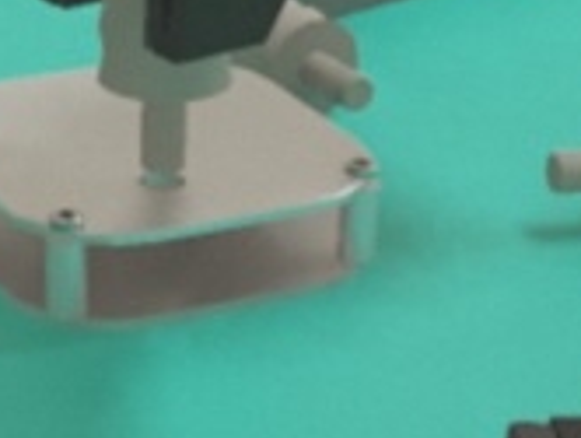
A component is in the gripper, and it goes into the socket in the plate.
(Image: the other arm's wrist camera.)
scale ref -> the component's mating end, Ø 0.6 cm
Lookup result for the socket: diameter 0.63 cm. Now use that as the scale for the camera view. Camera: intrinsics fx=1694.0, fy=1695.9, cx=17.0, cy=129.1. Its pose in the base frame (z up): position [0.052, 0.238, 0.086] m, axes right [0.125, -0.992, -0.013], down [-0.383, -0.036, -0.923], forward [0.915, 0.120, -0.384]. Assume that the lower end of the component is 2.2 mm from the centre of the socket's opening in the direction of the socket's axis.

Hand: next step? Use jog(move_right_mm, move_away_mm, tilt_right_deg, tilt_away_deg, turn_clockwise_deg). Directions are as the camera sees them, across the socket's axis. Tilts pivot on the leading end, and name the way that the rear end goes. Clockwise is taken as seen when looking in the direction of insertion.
jog(0.0, 0.0, 0, 0, 0)
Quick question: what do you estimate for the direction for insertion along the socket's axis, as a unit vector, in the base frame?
[0.00, 0.00, -1.00]
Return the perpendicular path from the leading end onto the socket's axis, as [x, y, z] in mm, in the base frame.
[0.0, 0.0, 0.0]
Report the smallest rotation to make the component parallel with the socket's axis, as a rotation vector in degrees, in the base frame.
[0, 0, 0]
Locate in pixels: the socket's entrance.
(162, 181)
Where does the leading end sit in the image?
(162, 165)
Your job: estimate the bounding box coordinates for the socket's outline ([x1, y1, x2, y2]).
[138, 171, 186, 191]
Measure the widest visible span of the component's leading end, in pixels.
46
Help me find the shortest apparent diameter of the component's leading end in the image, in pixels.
18
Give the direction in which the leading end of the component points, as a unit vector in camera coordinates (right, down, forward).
[0.01, 0.92, 0.38]
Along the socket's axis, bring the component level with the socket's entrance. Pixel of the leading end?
(162, 181)
